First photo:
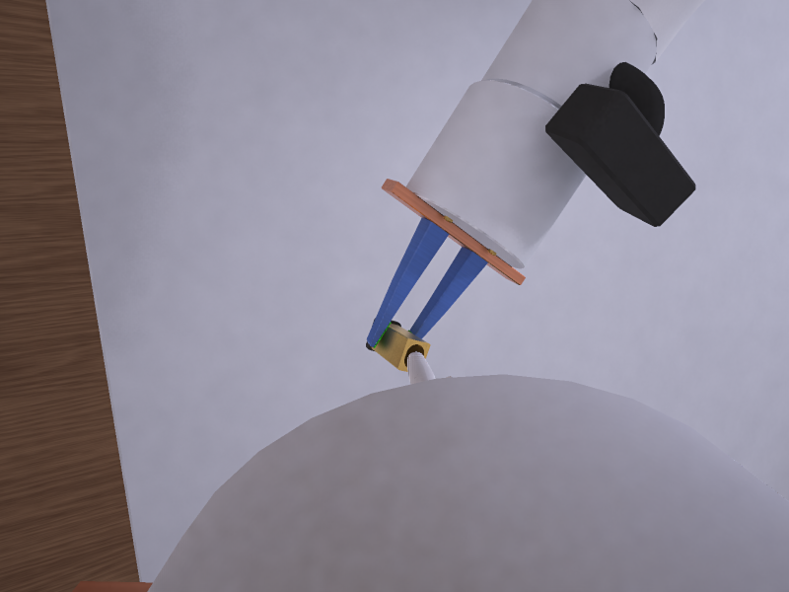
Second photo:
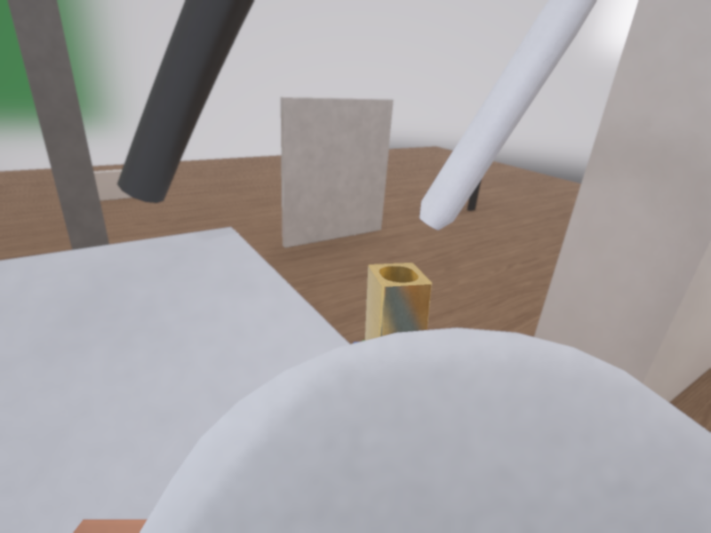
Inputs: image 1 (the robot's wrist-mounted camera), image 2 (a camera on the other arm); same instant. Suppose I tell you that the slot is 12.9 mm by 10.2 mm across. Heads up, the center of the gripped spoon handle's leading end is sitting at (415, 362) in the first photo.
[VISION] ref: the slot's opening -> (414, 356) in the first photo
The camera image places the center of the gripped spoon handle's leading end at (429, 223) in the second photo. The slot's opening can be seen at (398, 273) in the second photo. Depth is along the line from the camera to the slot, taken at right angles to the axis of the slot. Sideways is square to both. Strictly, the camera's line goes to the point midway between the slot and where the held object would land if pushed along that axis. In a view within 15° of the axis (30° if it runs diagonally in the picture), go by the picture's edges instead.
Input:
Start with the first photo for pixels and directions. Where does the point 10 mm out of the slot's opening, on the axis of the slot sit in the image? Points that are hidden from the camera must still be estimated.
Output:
(424, 363)
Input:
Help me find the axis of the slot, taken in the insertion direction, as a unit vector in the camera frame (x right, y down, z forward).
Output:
[-0.43, -0.20, 0.88]
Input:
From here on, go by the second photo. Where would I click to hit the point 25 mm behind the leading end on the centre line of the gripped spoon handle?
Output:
(484, 138)
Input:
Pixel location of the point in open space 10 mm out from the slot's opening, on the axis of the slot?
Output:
(400, 239)
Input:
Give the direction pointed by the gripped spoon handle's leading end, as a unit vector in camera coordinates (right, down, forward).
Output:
[-0.50, 0.82, 0.28]
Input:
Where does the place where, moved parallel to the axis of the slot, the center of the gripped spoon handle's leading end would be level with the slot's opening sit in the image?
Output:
(424, 273)
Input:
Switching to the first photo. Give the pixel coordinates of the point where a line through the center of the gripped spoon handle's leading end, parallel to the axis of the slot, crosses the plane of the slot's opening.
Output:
(402, 352)
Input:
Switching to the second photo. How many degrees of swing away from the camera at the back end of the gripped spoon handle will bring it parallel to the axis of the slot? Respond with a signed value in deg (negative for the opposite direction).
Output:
-6
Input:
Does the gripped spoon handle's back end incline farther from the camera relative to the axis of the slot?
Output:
yes
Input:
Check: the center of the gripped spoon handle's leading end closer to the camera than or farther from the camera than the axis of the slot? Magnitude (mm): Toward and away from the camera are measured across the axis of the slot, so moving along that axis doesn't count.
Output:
2.2 mm farther
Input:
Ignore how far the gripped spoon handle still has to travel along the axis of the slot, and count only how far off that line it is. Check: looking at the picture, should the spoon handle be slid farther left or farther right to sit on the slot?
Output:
Farther left
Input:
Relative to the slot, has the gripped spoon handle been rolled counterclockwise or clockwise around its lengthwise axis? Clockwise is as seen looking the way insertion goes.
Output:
counterclockwise
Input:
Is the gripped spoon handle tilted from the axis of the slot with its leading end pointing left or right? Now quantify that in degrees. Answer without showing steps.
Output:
28° left
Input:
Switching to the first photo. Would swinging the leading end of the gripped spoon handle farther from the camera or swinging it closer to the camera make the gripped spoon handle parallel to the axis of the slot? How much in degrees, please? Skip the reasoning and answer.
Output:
28° closer
